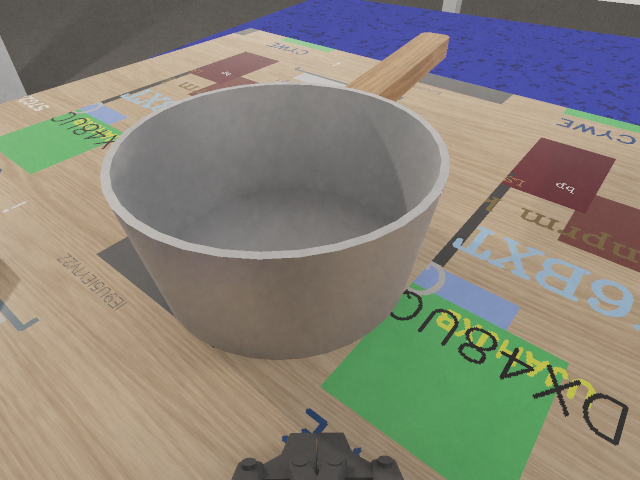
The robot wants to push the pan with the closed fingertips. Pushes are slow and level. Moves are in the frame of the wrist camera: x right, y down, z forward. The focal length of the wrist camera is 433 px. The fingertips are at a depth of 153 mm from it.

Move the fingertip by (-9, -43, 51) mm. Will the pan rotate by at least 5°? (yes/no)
no

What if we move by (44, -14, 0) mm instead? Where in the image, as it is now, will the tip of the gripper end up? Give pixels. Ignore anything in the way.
(442, 407)

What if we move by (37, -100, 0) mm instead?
(420, 162)
